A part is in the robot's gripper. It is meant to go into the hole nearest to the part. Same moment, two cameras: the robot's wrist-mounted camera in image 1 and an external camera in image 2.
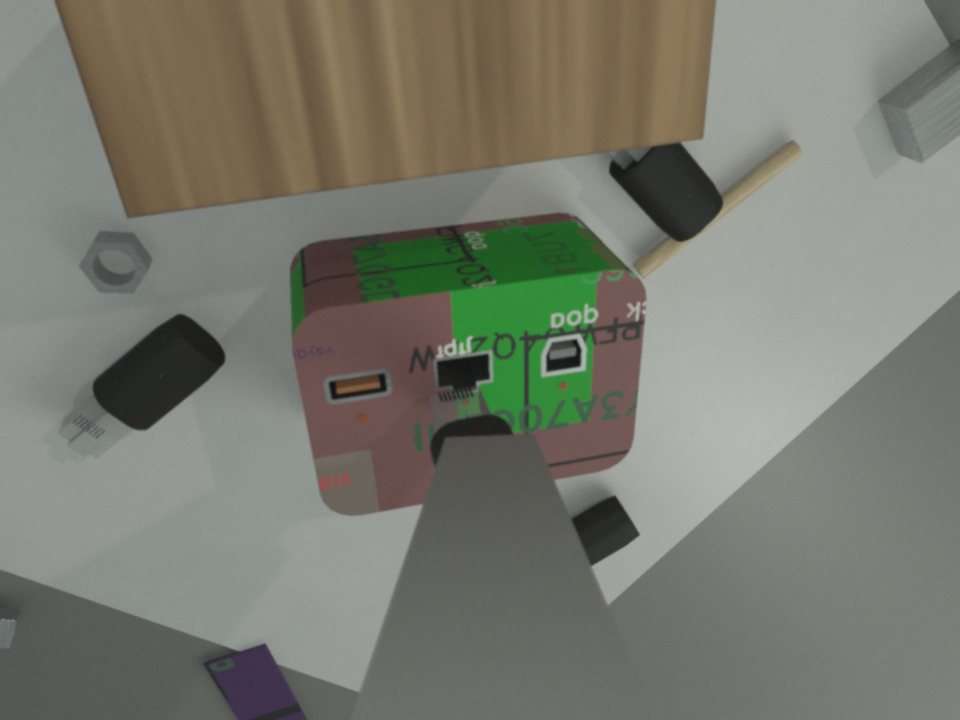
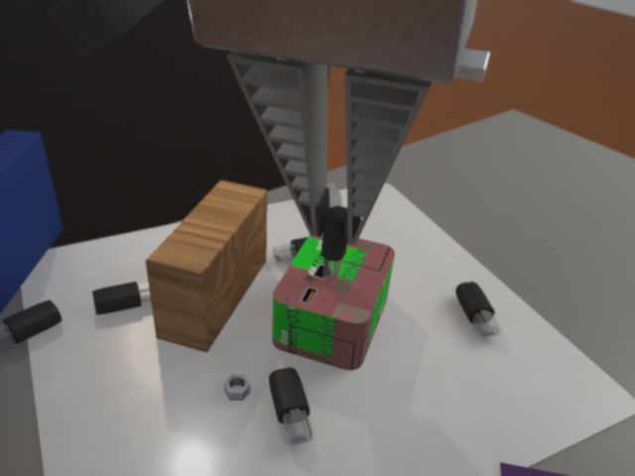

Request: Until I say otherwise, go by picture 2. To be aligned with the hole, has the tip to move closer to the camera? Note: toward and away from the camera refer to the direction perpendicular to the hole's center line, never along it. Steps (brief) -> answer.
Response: Picture 2: tip at (330, 273), hole at (322, 271)
Picture 1: tip at (454, 401), hole at (463, 370)
Let g be the gap along the axis, d the offset away from picture 2's camera, and s the offset to the right in picture 2
s ≈ 5.1 mm
In picture 2 it looks -0.6 mm out along the axis: 0.78 g + 0.62 d - 0.01 s = -0.6
In picture 1 it looks -4.6 mm across the axis (right is positive): 1.0 d - 0.01 s = -4.6
Solving: g = 2.9 mm, d = -4.5 mm
Final answer: No

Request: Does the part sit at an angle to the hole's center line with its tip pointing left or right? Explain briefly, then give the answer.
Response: Tip at (330, 273)
30 mm back along its center line: (336, 232)
If it were straight, that would be at (334, 232)
The difference has a component of 2.0 px right
At about 1.74 px/mm, that's 2.0 / 1.74 = 1.1 mm
Its tail end leans asin(1.1 / 30) = 2° that way, so its tip points left
Final answer: Left

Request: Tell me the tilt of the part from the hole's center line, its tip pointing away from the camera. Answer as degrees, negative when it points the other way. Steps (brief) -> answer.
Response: If it were straight, the part would be seen about 52° from end-on
It's seen about 53° from end-on
Its tail end leans 53 - 52 = 1° farther from the camera, so its tip points closer to the camera
Final answer: -1
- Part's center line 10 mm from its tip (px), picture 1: (464, 427)
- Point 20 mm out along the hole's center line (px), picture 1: (483, 420)
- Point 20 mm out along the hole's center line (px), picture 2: (324, 245)
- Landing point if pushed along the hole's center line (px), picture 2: (330, 276)
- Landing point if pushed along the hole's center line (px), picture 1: (451, 394)

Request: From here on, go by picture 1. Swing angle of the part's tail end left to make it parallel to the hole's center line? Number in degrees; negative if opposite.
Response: +1

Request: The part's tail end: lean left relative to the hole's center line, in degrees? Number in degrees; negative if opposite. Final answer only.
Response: -1
